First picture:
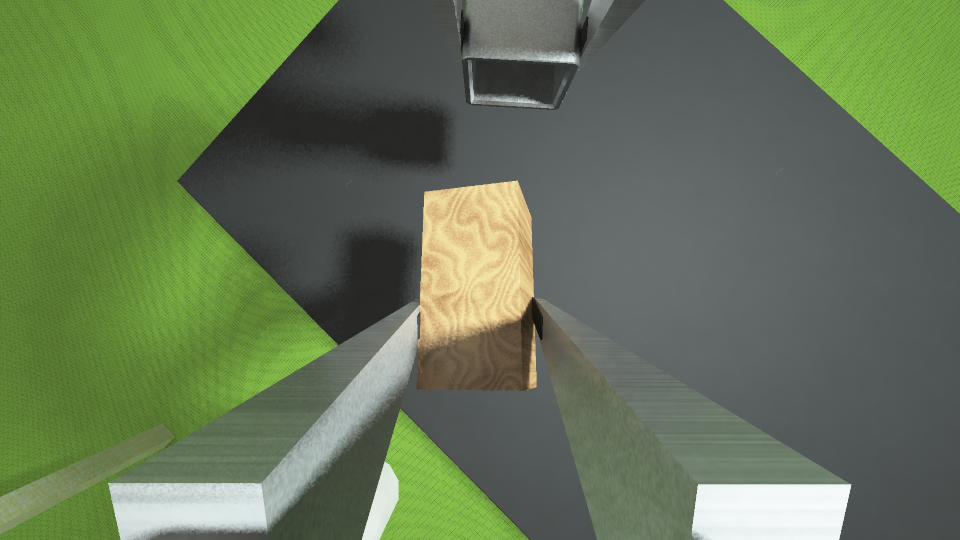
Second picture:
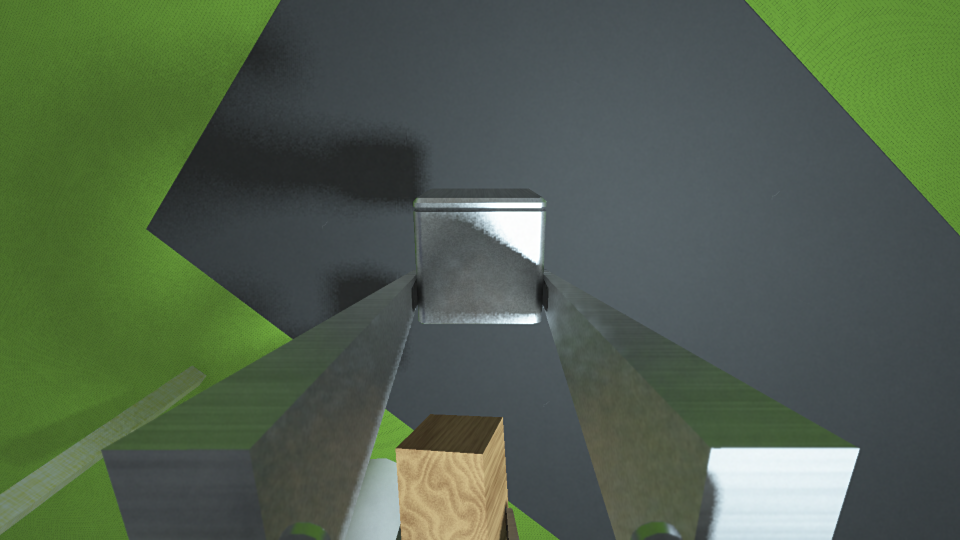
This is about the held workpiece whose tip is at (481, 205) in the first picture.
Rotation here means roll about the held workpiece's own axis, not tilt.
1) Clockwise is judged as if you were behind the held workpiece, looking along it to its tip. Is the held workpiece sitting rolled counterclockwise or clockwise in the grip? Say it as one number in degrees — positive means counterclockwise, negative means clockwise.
15

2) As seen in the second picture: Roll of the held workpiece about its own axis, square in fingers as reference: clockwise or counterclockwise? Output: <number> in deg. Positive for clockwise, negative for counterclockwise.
15
